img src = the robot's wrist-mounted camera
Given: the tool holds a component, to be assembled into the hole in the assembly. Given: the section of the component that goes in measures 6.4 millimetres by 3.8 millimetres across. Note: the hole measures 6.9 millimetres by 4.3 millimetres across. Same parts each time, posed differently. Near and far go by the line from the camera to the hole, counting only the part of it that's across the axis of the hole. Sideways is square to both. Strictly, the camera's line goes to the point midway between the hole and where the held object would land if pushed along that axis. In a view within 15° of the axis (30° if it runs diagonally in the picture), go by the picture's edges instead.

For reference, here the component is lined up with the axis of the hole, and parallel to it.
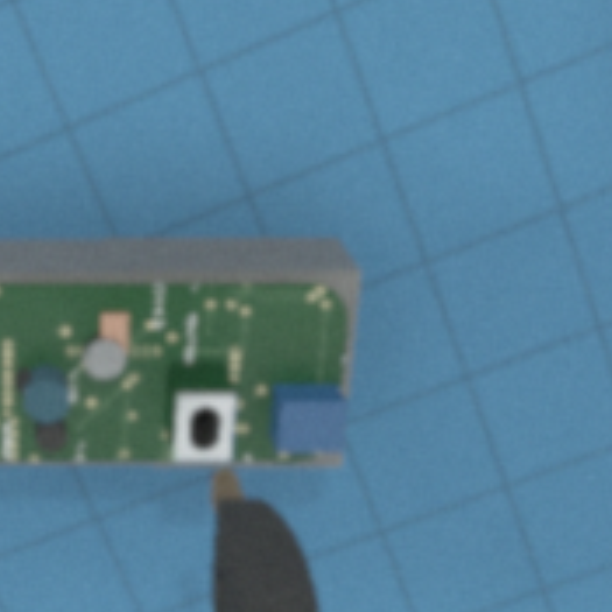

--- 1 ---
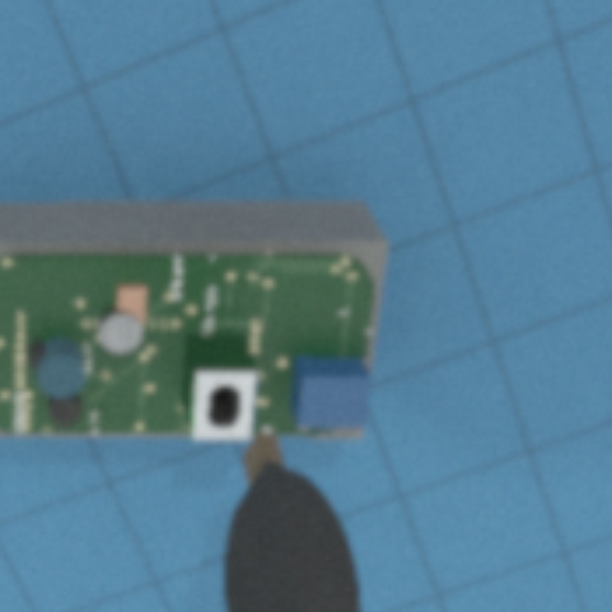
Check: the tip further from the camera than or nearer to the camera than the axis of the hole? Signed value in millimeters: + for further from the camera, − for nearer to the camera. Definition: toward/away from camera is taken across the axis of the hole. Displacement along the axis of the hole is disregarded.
0
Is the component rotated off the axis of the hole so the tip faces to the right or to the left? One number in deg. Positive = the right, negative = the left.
3
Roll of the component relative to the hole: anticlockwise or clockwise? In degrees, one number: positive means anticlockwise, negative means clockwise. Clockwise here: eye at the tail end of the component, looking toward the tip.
-24
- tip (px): (260, 449)
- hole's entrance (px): (224, 406)
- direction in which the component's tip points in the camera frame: [0.10, -0.45, 0.89]

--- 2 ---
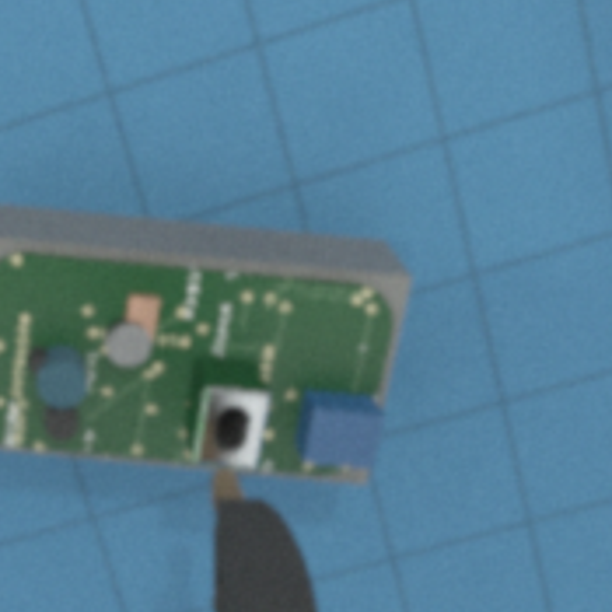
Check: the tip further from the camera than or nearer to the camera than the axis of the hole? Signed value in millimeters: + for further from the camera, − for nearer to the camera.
7
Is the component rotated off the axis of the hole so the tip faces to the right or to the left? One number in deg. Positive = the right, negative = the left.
0
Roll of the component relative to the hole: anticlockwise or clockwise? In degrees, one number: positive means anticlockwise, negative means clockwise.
8
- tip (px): (224, 487)
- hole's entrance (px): (231, 429)
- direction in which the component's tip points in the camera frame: [0.05, -0.39, 0.92]

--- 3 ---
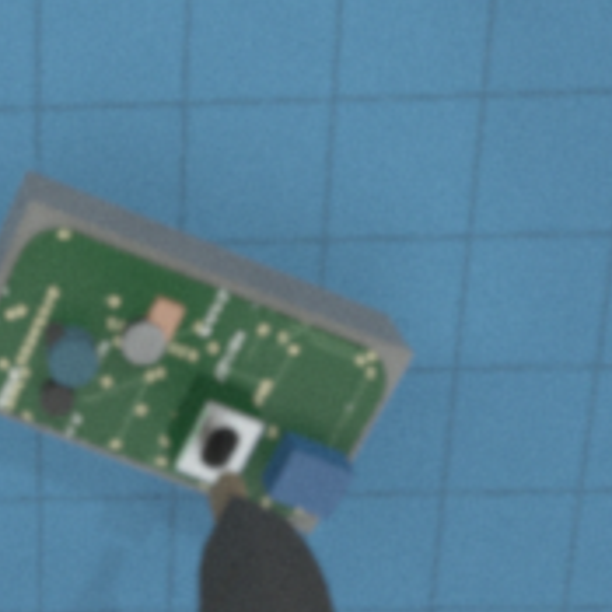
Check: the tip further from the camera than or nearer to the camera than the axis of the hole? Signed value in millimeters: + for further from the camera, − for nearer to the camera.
1
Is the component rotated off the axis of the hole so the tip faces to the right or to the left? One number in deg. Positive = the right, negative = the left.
0
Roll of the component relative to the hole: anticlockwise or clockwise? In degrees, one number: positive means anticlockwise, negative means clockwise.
0
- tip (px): (224, 487)
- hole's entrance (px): (219, 447)
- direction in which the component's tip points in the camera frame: [0.05, -0.39, 0.92]

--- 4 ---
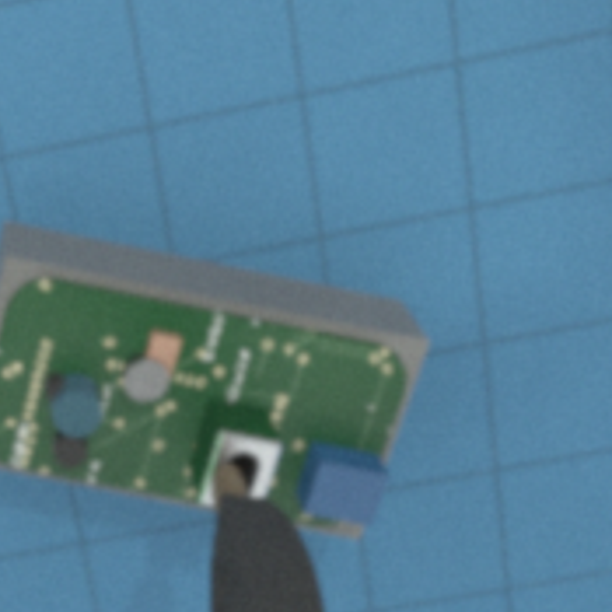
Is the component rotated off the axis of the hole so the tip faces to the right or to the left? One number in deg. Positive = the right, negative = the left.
0
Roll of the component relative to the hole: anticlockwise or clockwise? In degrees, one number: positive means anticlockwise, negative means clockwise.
7
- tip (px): (225, 484)
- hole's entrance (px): (240, 474)
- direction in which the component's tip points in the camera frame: [0.05, -0.39, 0.92]
